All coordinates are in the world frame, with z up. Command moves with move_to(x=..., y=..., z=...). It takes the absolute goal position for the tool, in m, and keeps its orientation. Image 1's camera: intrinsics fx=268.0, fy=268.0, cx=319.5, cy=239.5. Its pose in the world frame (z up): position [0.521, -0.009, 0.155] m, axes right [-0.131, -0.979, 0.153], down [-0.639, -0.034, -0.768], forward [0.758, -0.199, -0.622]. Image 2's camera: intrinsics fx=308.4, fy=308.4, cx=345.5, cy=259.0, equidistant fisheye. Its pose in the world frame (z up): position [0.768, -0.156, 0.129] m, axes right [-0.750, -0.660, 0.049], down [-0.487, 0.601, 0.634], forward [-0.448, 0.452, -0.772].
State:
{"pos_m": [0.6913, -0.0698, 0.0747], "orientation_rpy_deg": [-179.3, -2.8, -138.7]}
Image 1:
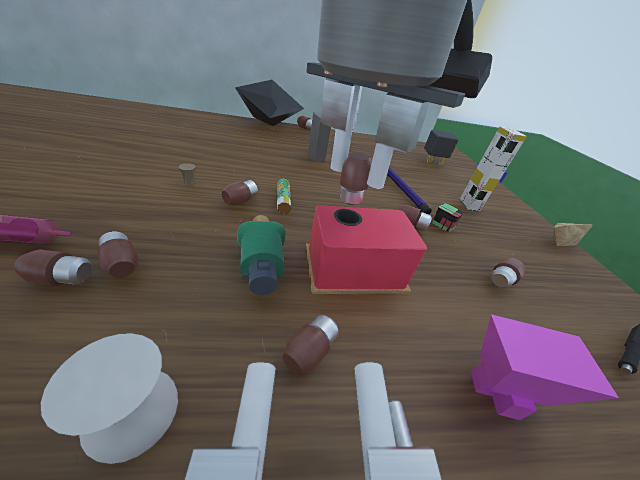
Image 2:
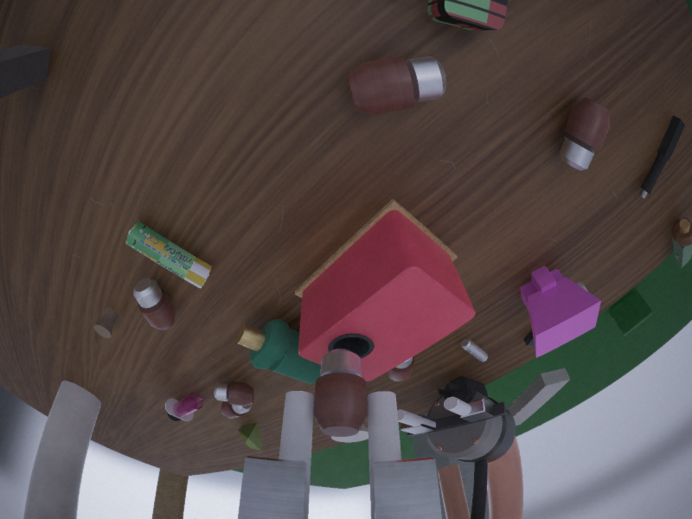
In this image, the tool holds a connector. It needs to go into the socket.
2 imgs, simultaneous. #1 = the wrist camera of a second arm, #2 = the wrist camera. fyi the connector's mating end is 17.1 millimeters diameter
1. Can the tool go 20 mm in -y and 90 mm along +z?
move_to(x=0.6913, y=-0.0898, z=0.1647)
